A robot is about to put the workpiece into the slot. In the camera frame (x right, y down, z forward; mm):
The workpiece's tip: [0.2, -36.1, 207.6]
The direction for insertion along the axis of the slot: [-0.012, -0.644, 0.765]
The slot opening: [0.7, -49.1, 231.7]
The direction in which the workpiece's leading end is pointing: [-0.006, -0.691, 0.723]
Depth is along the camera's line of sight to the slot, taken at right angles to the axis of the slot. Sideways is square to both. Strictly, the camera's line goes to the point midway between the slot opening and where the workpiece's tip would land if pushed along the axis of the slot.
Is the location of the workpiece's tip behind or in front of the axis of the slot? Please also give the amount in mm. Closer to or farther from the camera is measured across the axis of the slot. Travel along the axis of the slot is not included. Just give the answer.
in front, 5.6 mm
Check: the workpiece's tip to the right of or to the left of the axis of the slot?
left
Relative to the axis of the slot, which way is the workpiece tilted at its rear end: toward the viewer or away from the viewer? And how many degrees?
away, 3.6°
